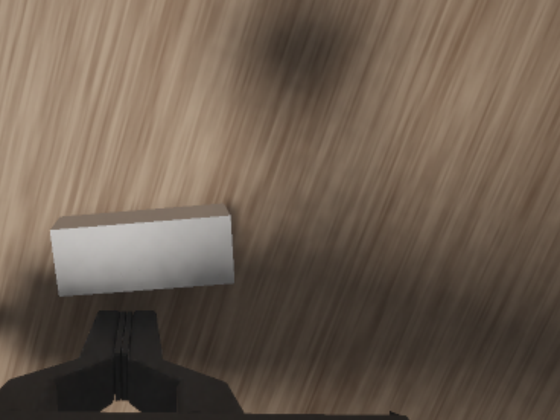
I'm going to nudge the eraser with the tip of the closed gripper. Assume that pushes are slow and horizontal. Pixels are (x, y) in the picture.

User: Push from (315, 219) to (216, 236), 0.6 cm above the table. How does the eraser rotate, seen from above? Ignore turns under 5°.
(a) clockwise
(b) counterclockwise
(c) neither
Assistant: c
